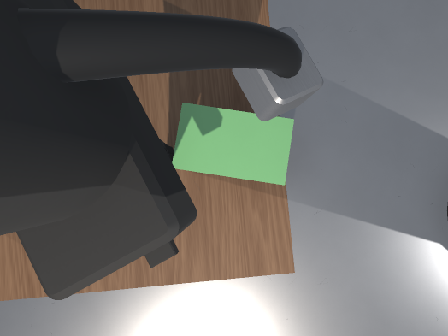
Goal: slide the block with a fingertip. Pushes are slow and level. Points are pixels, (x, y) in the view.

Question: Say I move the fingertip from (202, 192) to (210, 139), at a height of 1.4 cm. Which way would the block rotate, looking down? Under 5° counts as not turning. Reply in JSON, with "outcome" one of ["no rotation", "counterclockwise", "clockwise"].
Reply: {"outcome": "clockwise"}
